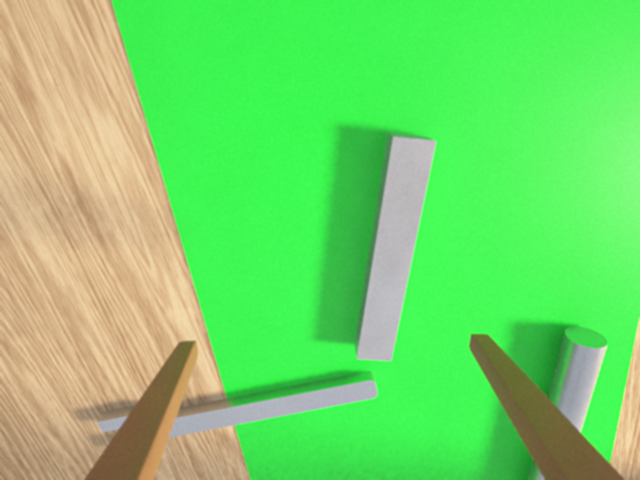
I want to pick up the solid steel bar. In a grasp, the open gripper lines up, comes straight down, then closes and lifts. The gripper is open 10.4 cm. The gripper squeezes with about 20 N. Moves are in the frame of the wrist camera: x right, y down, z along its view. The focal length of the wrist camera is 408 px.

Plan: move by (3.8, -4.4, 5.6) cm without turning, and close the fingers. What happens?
It's held firmly, and lifts cleanly.
